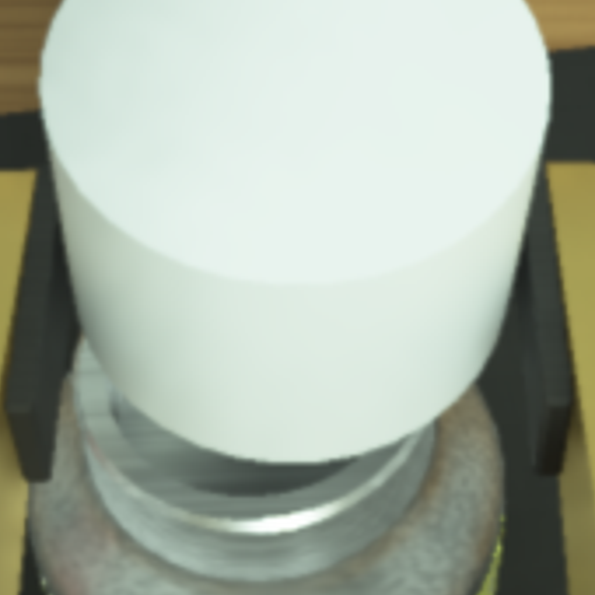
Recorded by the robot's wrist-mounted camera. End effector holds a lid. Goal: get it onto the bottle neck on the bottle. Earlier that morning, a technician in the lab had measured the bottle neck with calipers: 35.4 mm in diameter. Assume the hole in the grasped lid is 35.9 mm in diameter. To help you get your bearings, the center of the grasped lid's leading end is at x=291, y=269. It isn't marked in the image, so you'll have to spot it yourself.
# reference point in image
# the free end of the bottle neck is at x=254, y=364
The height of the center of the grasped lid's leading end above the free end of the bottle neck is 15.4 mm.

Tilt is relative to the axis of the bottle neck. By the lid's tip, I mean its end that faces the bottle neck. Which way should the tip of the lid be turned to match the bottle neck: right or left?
Right

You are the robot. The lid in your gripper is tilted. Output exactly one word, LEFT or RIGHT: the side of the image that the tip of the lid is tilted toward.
LEFT

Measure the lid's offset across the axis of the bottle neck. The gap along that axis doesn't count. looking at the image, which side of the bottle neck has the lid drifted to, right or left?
right

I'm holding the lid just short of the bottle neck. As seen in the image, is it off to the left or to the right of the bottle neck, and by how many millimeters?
To the right, 4.2 mm

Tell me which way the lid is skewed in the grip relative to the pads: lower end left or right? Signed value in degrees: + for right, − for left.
-3

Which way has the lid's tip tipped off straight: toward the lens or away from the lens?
Away from the lens, by 3°.

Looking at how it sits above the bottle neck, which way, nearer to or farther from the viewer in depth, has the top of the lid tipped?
Toward the viewer

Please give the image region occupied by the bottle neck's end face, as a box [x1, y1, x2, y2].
[79, 224, 429, 520]

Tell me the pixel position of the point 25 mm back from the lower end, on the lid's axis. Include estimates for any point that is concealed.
x=295, y=94

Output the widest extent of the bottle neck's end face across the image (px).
350 px

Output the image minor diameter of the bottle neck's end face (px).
294 px

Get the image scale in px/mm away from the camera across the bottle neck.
8.7

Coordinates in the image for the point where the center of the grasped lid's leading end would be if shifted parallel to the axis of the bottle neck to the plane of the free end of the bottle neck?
x=297, y=362

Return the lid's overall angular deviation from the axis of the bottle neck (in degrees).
4°
